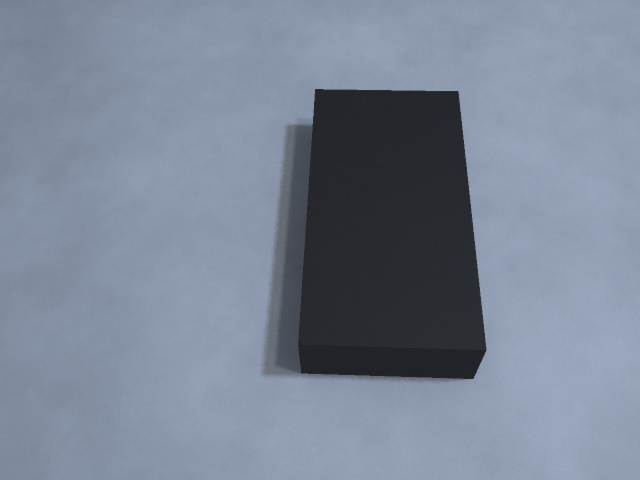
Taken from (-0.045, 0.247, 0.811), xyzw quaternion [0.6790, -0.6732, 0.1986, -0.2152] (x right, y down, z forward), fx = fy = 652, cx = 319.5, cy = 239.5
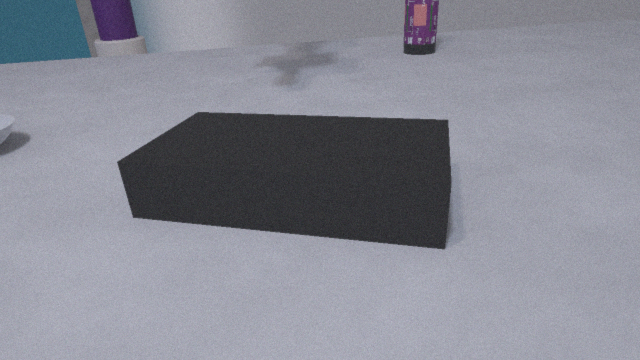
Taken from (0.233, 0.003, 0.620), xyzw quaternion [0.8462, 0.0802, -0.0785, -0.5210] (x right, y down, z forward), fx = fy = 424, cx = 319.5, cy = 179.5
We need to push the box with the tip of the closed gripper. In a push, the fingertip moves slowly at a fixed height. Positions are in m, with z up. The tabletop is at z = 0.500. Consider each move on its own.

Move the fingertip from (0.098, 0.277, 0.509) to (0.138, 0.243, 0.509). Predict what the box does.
It slides, and turns counterclockwise by about 10° (seen from above).

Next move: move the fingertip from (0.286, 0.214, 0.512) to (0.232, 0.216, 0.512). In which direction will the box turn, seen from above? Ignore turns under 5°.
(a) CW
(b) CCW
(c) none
c

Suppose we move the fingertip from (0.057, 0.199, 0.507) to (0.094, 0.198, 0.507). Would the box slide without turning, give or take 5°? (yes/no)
yes
